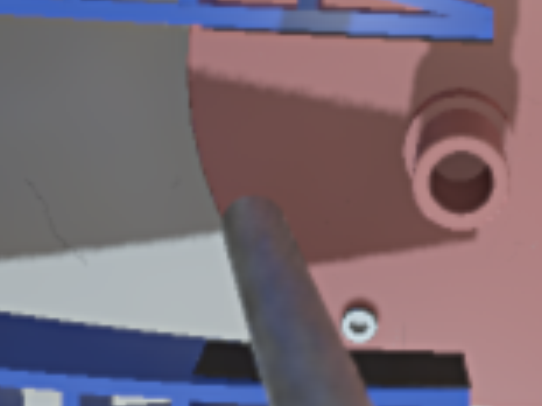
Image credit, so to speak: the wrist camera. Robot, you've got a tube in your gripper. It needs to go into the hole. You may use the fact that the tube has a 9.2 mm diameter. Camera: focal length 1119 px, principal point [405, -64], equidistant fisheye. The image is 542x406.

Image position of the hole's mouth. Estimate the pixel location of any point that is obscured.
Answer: [461, 182]
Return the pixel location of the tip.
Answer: [253, 226]
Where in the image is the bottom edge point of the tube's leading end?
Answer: [254, 256]
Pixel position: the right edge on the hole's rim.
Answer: [494, 182]
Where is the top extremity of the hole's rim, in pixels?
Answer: [461, 150]
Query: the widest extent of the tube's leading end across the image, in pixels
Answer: 65 px
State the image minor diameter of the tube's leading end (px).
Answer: 61 px
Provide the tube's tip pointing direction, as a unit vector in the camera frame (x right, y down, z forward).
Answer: [-0.24, -0.06, 0.97]
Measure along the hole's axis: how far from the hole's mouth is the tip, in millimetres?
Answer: Unclear when looking along the axis: probably 5 to 22 mm. A side view would help.
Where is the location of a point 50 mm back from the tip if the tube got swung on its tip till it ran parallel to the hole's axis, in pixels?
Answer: [168, 360]
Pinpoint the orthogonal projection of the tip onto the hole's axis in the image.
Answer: [462, 202]
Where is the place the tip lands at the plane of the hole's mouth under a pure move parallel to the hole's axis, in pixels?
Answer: [266, 205]
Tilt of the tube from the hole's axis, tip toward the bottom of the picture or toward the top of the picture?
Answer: Up
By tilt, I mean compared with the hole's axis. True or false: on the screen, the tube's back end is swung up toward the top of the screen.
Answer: False
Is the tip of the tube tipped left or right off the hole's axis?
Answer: Left
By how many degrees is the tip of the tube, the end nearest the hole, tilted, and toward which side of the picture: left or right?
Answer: 16° to the left
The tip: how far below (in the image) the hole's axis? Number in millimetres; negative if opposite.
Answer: 4.0
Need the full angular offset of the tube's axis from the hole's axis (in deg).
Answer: 16°
